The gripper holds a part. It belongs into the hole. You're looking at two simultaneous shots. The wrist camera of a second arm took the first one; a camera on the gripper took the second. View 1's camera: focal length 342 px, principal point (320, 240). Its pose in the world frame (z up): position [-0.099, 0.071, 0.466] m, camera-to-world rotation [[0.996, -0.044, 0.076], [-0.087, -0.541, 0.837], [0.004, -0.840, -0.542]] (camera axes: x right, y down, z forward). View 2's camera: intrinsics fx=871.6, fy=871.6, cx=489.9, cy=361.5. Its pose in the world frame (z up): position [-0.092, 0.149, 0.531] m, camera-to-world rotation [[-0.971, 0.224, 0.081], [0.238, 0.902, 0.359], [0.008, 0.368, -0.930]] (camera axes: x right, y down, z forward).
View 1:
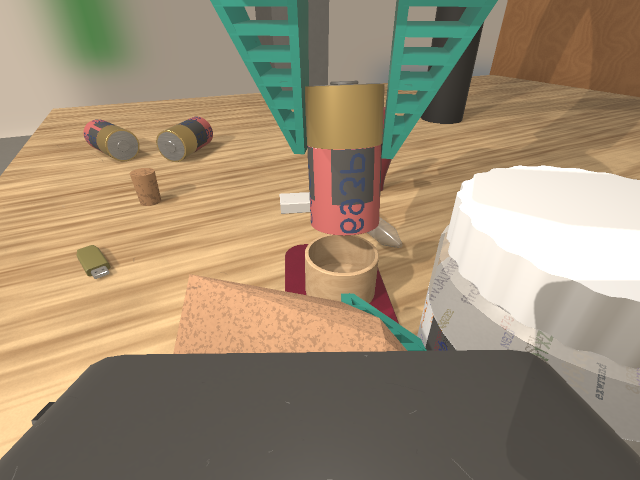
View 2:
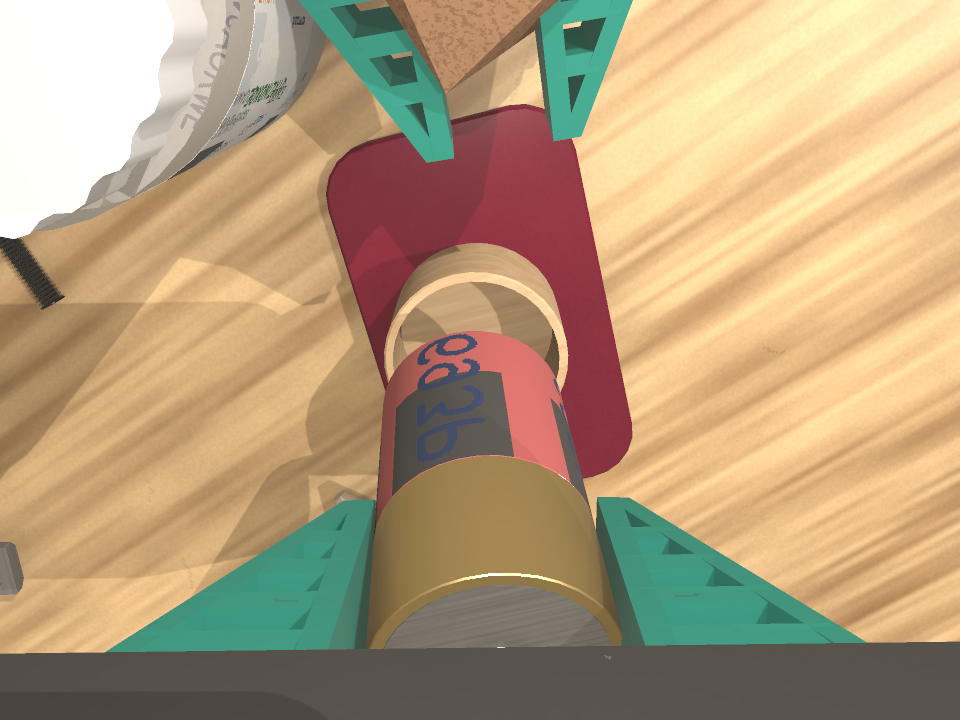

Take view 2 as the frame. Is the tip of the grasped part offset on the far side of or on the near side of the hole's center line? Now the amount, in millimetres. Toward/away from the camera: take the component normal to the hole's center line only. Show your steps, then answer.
View 2: tip at (472, 408), hole at (476, 361)
View 1: tip at (344, 222), hole at (341, 252)
Let g be the gap along the axis, d the offset away from view 2's camera, and s the offset to the right in view 2
s ≈ -0.5 mm
In view 2 it looks 8.6 mm out along the axis: 0.37 g + 0.93 d = 8.6
In view 1 it looks 14.5 mm out along the axis: 0.82 g + 0.57 d + 0.06 s = 14.5
Solving: g = 15.6 mm, d = 3.0 mm
Final answer: 3.0 mm to the far side
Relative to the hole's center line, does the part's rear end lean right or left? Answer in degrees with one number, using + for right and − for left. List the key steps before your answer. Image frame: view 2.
Tip at (472, 408)
50 mm back along its center line: (490, 608)
If it were straight, that would be at (468, 565)
The difference has a component of 24.1 px right
At about 7.44 px/mm, that's 24.1 / 7.44 = 3.2 mm
Its rear end leans asin(3.2 / 50) = 4° that way, so its tip points left
Final answer: 4
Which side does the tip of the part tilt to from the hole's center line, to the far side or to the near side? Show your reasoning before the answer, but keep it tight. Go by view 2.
If it were straight, the part would be seen about 25° from end-on
It's seen about 33° from end-on
Its rear end leans 33 - 25 = 8° to the far side, so its tip points to the near side
Final answer: near side
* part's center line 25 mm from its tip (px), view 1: (344, 171)
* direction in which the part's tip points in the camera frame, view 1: [0.03, 0.91, 0.41]
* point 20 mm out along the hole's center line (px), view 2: (475, 402)
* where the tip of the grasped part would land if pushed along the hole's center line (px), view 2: (473, 376)
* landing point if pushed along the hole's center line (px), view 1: (343, 248)
